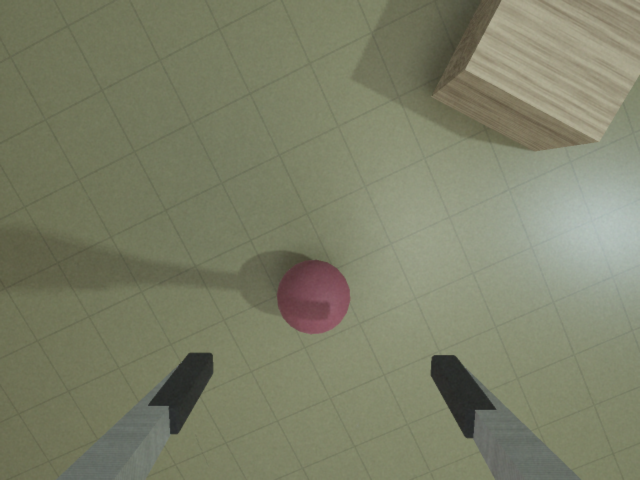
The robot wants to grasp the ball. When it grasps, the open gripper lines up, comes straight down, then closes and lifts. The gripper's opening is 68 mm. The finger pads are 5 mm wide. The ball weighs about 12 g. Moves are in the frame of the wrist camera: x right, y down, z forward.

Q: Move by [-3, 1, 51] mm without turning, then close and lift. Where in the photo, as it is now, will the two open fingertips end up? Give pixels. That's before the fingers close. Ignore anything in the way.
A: [240, 328] and [391, 329]

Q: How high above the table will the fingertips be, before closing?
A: 22 mm

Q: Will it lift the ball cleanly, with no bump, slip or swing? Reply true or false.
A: false
